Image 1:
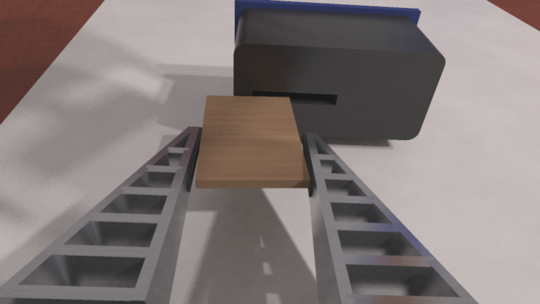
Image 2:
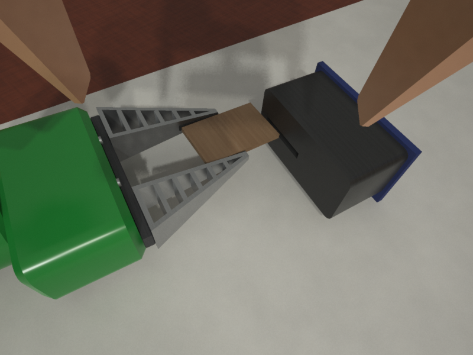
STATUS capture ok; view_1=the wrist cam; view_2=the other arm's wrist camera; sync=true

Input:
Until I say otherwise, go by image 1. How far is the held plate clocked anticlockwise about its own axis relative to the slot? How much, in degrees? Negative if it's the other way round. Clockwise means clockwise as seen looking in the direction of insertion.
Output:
-0.5
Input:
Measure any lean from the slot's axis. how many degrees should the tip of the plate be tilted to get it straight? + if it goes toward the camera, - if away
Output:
+3.0°
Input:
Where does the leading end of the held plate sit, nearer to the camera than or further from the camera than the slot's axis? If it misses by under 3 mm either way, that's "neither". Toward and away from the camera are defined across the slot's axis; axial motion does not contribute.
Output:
neither
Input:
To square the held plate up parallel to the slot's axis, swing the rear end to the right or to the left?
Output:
left
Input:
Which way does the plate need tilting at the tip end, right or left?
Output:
Right
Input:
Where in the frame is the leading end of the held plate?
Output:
(248, 99)
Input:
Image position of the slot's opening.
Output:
(294, 98)
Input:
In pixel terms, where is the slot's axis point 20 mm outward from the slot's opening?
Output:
(297, 123)
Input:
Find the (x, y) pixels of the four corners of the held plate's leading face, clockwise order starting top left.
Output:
(206, 95), (289, 97), (288, 104), (206, 102)
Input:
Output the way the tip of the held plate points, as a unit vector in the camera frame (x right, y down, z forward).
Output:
[-0.08, -0.58, 0.81]
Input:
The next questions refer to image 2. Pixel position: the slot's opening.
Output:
(281, 137)
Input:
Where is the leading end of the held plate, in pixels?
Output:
(264, 119)
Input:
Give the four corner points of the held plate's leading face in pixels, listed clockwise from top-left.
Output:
(250, 102), (279, 134), (278, 137), (249, 106)
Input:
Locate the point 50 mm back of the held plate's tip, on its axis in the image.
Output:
(205, 143)
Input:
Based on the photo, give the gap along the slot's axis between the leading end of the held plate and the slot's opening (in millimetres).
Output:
1.4 mm
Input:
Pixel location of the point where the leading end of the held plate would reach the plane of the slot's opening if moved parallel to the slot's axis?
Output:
(265, 119)
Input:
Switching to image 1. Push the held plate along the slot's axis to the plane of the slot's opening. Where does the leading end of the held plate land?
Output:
(248, 98)
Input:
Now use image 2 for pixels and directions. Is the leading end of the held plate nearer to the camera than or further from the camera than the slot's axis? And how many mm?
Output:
further, 13.3 mm
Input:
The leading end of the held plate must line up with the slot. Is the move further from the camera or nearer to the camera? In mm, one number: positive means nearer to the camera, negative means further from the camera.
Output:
13.3
